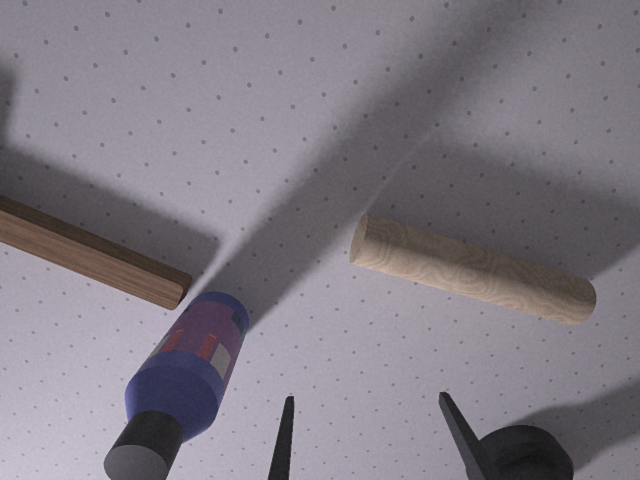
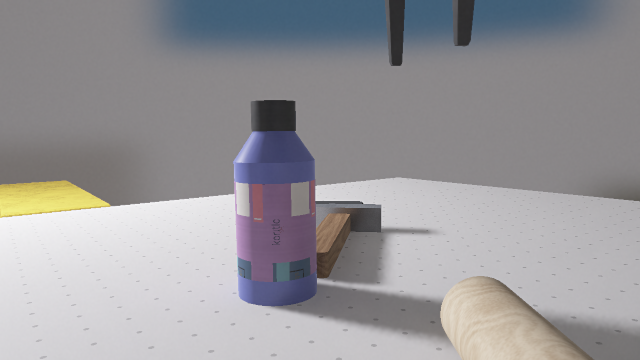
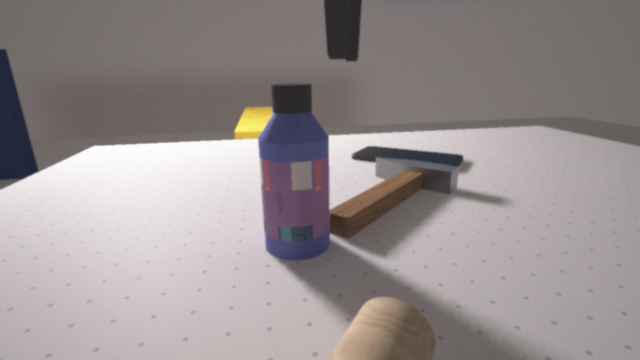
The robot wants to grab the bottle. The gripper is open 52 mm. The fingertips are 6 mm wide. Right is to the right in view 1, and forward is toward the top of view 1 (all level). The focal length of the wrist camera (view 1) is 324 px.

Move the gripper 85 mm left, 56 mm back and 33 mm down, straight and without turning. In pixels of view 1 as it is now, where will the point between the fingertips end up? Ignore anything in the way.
(185, 438)

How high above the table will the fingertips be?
103 mm

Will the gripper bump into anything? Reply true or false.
true

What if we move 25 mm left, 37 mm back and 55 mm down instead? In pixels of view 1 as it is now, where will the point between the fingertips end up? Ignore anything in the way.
(303, 377)
